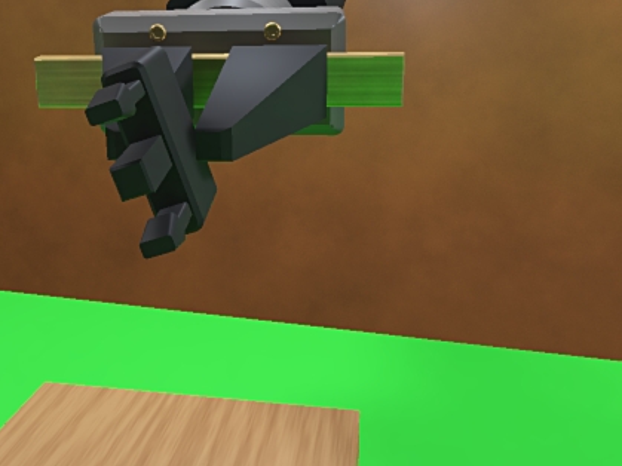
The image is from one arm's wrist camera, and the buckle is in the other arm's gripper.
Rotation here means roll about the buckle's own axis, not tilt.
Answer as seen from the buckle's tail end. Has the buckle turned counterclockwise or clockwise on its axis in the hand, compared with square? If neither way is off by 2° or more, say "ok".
clockwise
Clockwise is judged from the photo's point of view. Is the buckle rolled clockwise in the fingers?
no
